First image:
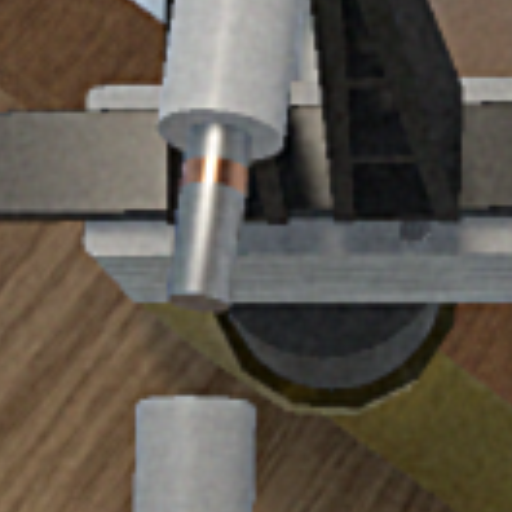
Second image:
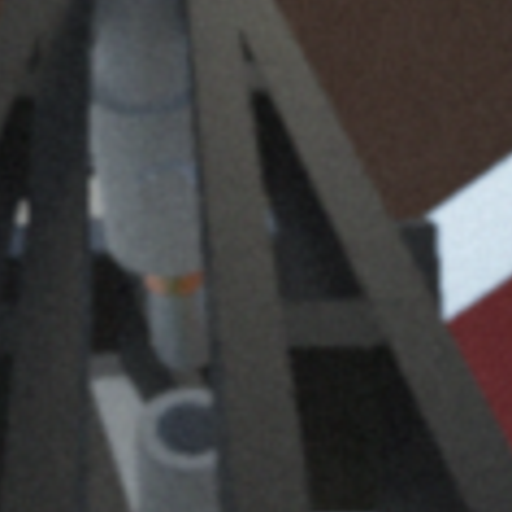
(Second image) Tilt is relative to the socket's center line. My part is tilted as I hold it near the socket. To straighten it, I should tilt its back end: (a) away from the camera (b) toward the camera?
a
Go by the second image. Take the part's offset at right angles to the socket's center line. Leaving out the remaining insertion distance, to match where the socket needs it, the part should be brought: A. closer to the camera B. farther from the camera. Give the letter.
A
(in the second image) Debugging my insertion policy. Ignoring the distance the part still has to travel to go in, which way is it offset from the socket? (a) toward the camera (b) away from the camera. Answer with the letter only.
b
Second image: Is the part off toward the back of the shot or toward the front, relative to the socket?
Toward the back
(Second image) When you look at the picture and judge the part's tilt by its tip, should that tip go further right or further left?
The tip should go further left.
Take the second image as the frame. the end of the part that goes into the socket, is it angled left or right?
right
